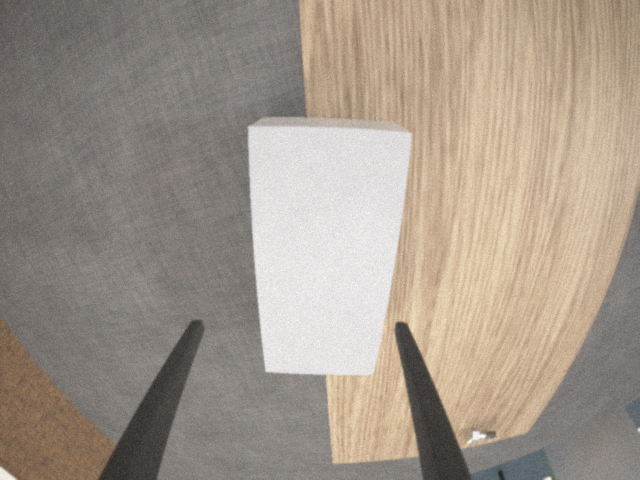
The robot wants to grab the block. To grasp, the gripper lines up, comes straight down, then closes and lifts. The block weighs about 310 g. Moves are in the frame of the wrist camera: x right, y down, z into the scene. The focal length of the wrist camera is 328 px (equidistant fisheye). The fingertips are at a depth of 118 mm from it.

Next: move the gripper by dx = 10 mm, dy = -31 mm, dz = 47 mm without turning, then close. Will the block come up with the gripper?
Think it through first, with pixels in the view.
Open fingertips: [252, 243] and [394, 243]
Their height above the table: 20 mm
Way in: clear.
The fingers overlap it by 19 mm from their tips.
Width at the pads: 64 mm
Once gripped, the pads press on it head-on.
Weight: about 310 g
Center of mass: [324, 258], 9 mm horizontally from the middle of where it's gripped
The pads can hold that.
Answer: Yes

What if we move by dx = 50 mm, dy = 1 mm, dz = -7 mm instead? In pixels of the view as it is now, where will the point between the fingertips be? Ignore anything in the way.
[433, 332]

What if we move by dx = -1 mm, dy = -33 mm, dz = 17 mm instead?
[297, 240]

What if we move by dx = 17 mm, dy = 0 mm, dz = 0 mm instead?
[344, 328]
